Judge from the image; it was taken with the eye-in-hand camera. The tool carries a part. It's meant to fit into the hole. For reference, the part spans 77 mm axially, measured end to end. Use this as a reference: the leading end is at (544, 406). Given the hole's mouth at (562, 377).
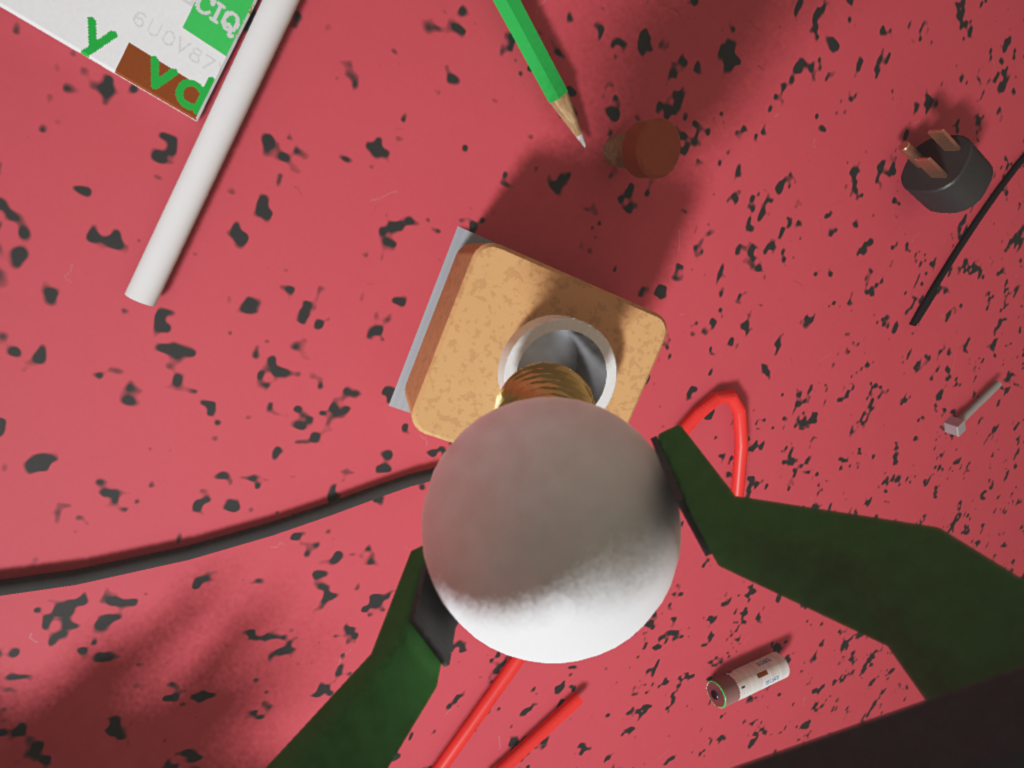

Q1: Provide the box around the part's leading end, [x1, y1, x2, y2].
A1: [499, 364, 590, 447]

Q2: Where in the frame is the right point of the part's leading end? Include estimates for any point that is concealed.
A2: (590, 408)

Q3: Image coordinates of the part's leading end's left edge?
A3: (499, 404)

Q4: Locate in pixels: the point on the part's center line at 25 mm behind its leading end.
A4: (546, 449)

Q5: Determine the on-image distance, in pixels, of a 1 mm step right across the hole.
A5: 3.4

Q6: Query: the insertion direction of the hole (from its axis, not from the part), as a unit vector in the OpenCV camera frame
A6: [-0.23, -0.21, 0.95]

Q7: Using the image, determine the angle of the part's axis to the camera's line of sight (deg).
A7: 22

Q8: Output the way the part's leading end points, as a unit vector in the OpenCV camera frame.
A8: [0.03, -0.35, 0.94]

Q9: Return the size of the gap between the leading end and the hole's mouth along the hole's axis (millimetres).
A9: 13.7

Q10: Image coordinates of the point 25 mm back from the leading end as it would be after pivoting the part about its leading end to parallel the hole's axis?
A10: (576, 434)

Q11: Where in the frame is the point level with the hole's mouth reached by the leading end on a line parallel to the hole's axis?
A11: (531, 395)

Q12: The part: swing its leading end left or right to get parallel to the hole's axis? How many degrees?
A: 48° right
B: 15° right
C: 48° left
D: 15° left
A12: D

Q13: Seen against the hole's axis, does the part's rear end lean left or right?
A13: left

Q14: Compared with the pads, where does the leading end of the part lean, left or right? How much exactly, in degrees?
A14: 0°

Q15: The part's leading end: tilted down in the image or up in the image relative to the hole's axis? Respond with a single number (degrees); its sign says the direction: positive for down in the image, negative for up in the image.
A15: -8

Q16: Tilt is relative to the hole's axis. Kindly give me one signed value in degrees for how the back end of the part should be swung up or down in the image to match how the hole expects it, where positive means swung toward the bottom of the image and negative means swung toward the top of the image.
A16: -8°

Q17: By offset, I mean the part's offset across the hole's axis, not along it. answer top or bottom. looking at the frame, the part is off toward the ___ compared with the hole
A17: bottom

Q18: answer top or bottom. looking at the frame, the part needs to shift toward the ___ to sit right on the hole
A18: top
